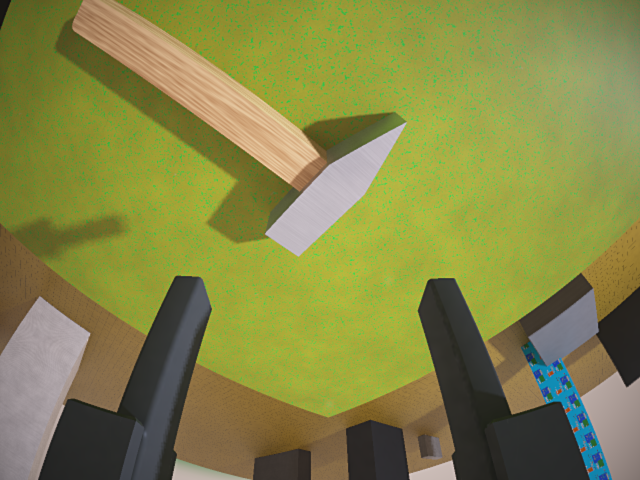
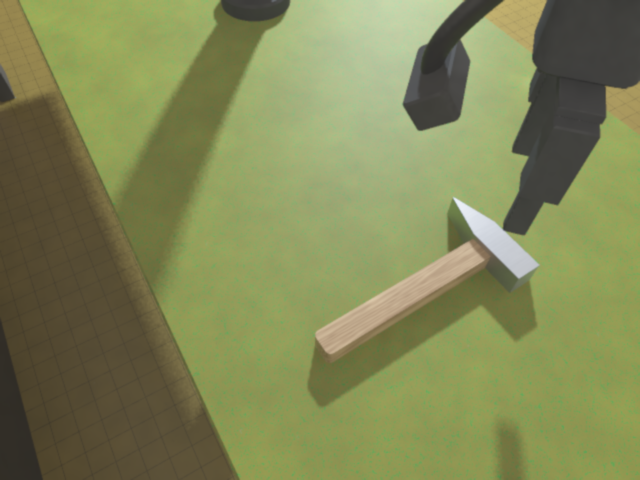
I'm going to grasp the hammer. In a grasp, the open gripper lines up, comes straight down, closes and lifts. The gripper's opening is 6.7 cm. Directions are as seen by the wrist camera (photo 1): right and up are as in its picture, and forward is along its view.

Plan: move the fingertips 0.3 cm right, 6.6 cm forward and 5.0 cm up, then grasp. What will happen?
It's held firmly, and lifts cleanly.

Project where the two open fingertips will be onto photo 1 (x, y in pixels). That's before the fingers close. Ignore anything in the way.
[259, 176] and [385, 177]

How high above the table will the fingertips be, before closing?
1.1 cm
